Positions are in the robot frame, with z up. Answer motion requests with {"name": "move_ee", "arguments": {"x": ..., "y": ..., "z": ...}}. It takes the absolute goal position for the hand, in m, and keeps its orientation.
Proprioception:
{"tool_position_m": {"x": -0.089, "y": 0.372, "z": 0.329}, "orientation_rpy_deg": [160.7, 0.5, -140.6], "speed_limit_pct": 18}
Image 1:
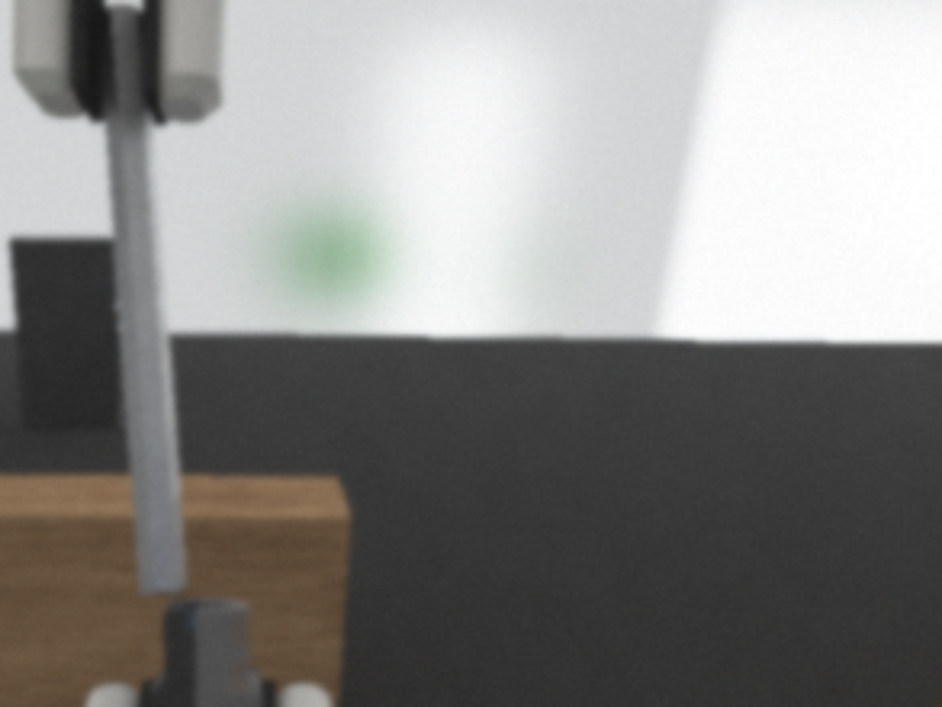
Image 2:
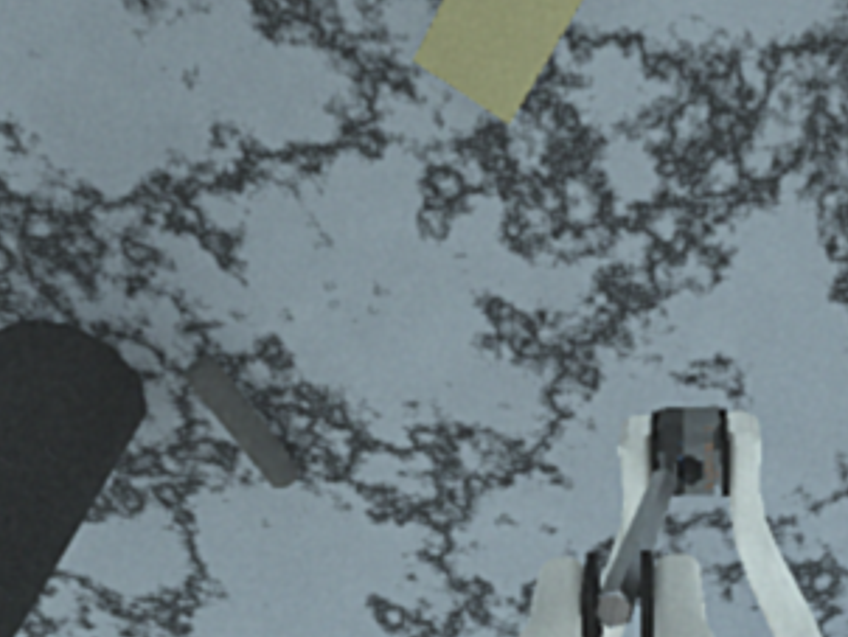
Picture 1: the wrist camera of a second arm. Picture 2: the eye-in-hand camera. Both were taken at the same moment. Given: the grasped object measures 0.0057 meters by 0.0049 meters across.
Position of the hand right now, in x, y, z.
{"x": -0.089, "y": 0.372, "z": 0.329}

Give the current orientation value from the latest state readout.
[160.7, 0.5, -140.6]
